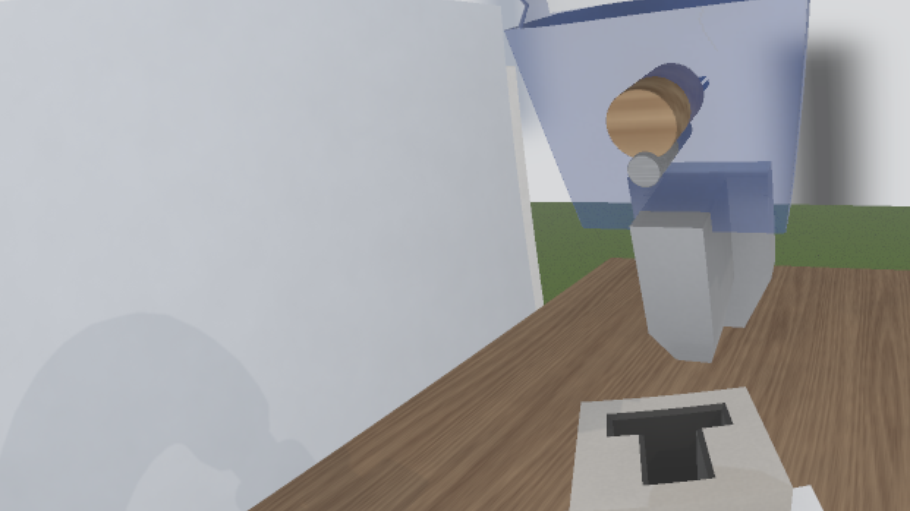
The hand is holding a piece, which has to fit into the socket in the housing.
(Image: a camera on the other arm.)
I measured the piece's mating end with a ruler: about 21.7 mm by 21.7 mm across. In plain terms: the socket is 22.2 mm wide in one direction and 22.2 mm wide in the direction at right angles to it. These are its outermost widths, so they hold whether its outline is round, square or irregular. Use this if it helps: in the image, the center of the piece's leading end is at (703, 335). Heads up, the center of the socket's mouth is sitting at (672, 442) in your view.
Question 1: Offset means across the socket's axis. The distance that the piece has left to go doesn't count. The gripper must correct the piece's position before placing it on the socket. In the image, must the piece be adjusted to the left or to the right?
To the left

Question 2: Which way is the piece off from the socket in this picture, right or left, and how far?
Right, 6.2 mm

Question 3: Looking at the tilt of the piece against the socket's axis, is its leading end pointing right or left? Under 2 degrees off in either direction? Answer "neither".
Right

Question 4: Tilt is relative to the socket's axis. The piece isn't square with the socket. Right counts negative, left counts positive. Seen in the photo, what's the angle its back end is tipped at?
4°

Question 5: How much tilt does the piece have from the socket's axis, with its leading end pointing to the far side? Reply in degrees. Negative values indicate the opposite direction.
16

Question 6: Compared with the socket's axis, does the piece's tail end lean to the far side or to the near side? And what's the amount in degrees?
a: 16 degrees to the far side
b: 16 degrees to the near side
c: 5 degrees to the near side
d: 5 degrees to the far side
b

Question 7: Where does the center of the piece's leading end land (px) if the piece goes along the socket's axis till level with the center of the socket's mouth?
(706, 441)

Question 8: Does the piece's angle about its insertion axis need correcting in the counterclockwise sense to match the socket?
Yes.

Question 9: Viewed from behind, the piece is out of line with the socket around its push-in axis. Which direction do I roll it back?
Counterclockwise

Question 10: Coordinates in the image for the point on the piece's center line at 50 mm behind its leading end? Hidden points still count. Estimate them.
(663, 23)
